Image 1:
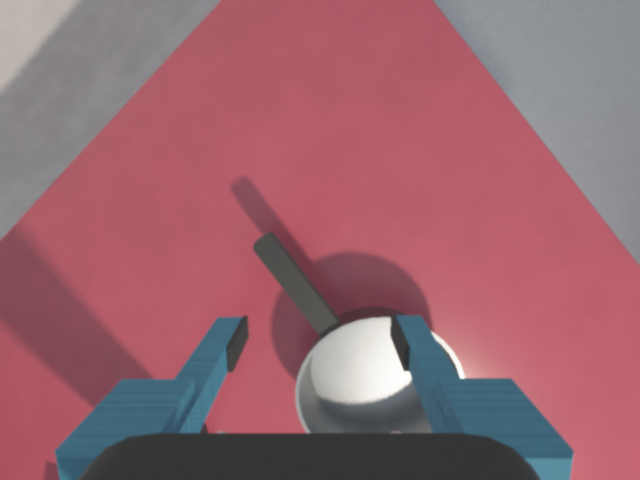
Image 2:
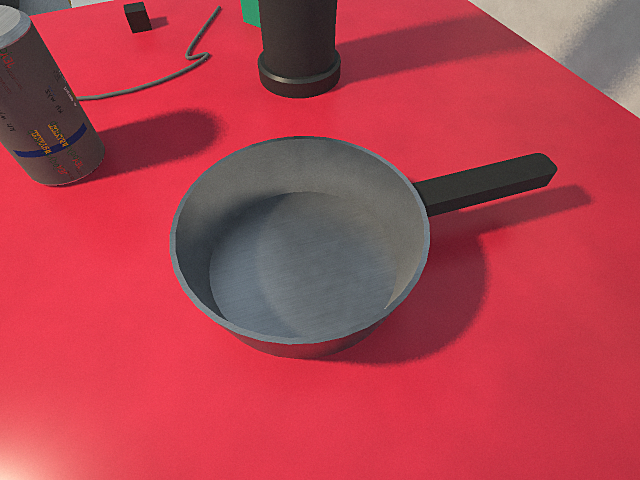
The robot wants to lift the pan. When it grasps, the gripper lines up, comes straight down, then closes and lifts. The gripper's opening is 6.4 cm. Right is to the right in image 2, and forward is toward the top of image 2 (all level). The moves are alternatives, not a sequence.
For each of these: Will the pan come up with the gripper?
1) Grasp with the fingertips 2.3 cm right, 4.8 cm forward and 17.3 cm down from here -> No
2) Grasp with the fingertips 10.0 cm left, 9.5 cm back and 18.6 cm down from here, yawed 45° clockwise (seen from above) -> No
